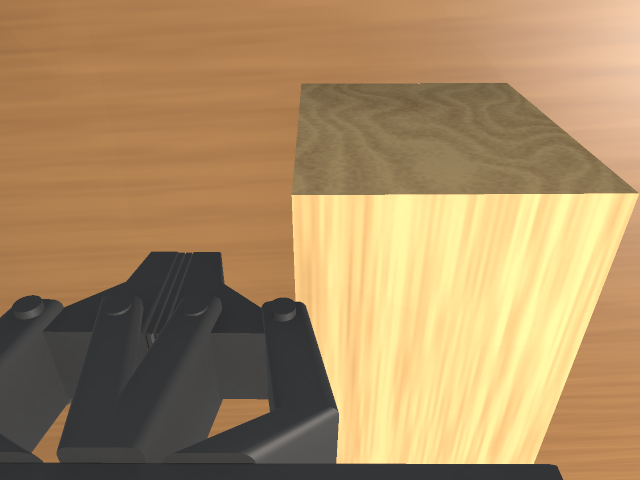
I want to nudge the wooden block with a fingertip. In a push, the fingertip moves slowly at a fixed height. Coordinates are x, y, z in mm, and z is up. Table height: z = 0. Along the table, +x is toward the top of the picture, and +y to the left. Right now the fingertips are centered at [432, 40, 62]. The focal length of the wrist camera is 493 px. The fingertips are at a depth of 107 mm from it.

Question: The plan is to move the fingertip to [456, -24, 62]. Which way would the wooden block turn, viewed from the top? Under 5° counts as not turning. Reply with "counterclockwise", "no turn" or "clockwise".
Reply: clockwise
